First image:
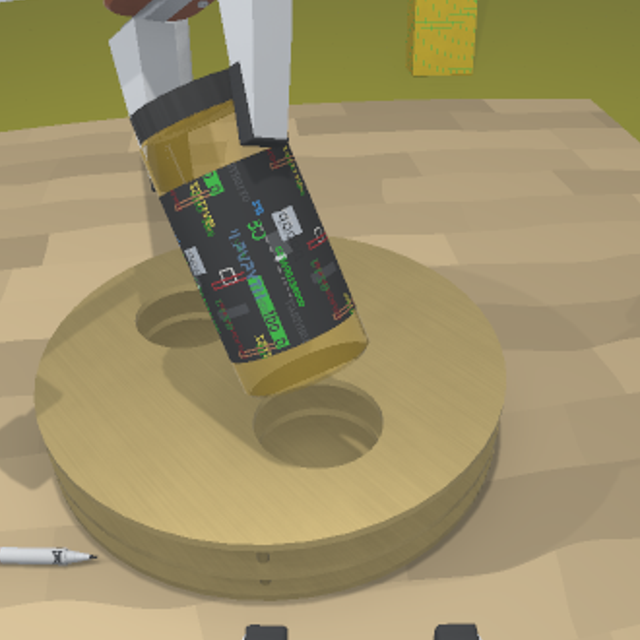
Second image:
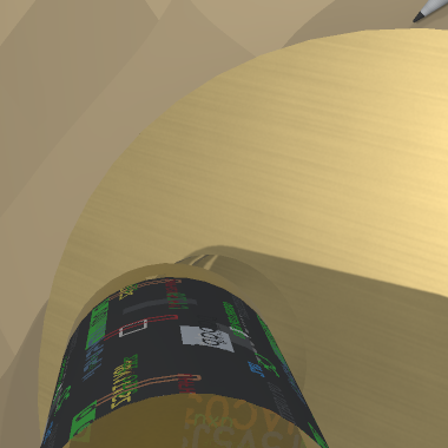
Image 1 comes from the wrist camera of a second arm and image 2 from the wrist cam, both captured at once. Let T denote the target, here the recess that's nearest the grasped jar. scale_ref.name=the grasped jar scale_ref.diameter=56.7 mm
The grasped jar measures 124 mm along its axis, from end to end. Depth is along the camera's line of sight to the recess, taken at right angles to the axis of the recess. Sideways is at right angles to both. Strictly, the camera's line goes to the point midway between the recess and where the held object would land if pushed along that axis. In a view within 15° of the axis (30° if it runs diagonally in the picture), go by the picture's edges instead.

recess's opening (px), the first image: (318, 420)
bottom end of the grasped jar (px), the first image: (308, 368)
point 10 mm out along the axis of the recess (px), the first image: (318, 404)
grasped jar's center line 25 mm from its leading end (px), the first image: (285, 314)
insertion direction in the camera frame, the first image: [0.01, 0.80, 0.61]
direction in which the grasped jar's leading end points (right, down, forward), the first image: [0.38, 0.90, 0.19]
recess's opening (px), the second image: (214, 350)
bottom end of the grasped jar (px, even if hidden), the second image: (169, 363)
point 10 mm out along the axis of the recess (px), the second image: (199, 357)
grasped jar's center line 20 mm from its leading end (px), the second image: (172, 392)
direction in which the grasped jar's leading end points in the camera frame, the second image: [0.00, -0.12, 0.99]
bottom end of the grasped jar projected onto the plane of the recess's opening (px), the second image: (221, 340)
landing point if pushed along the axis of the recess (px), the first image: (309, 422)
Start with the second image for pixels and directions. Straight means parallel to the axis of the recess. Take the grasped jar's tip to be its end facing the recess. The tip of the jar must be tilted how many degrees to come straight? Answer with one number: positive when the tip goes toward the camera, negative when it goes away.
+26.8°
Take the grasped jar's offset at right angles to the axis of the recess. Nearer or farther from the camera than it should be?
nearer
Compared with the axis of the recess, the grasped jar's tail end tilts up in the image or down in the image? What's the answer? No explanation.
down
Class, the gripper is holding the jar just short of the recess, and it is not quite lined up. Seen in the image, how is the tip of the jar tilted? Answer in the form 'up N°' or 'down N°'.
up 19.6°
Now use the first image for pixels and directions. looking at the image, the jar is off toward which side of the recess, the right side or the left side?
the left side
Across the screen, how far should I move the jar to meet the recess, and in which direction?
3.9 mm to the right
